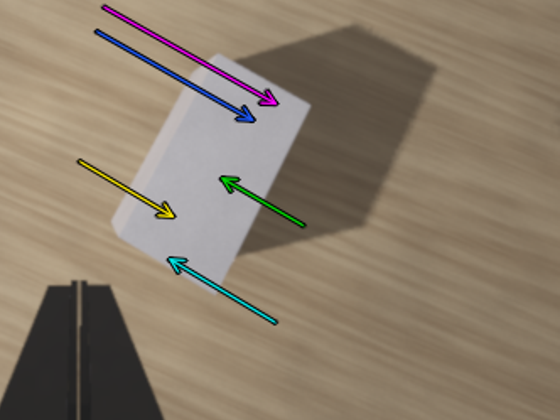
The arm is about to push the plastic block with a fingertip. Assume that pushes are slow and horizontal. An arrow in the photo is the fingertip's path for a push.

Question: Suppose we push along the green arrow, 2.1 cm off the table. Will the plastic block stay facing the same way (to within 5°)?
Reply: Yes
